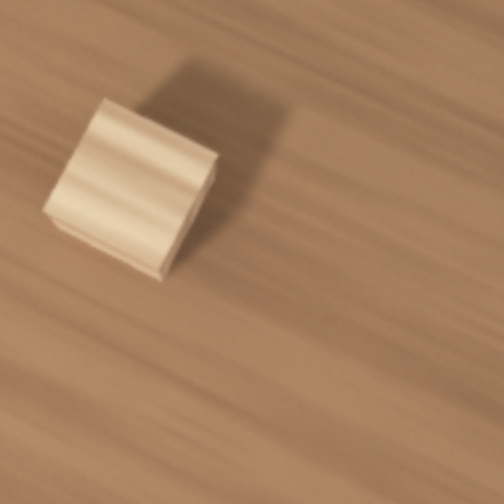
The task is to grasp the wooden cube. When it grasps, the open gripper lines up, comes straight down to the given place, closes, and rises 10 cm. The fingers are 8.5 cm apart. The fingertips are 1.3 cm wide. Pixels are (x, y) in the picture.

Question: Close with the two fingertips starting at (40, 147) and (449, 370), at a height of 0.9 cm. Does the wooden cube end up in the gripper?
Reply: Yes
